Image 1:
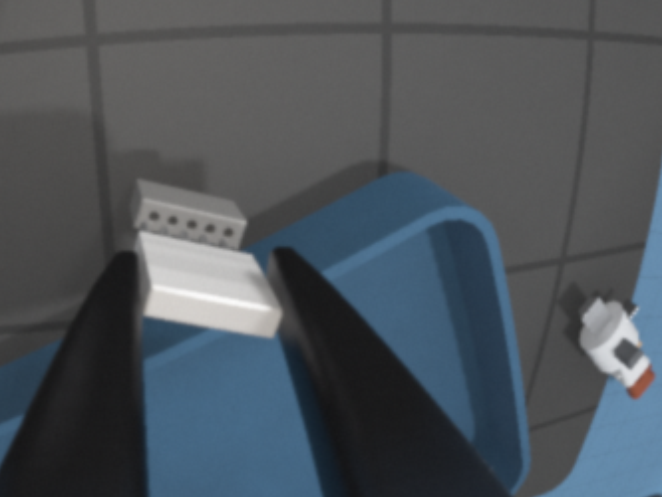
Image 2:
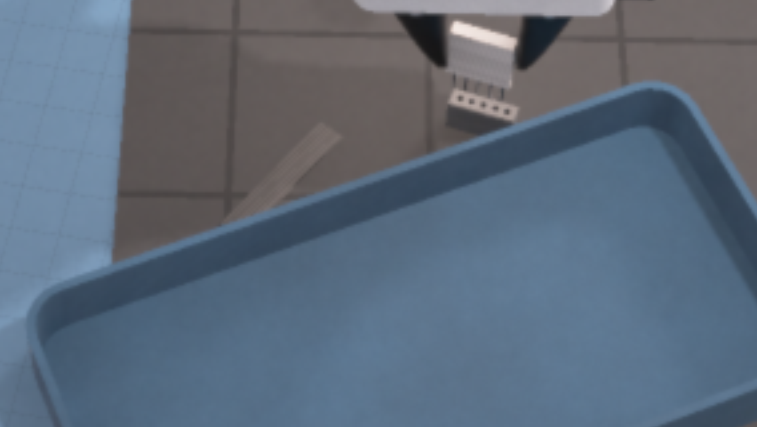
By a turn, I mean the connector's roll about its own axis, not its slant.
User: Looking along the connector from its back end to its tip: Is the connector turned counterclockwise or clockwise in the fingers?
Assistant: clockwise
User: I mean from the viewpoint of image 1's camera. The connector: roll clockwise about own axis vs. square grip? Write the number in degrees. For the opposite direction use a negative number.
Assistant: 16
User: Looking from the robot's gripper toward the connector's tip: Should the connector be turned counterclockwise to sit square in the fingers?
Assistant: yes
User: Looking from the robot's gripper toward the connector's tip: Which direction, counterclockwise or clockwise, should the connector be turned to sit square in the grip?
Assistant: counterclockwise
